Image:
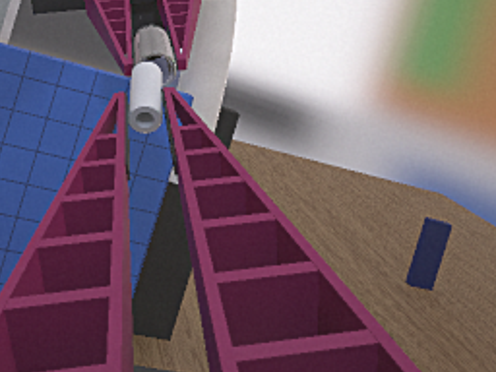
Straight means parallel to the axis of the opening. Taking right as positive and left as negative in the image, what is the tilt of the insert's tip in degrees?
5°

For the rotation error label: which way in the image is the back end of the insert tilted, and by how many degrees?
Left, 5°

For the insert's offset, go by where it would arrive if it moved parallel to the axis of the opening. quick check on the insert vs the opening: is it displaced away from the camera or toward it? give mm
toward the camera, 2 mm

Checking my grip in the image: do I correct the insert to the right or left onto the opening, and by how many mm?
Right, 3 mm

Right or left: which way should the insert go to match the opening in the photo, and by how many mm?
Right, 3 mm

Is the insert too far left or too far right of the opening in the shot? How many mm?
Left, 3 mm

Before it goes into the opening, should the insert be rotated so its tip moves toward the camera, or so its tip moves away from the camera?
It should be rotated so its tip moves away from the camera.
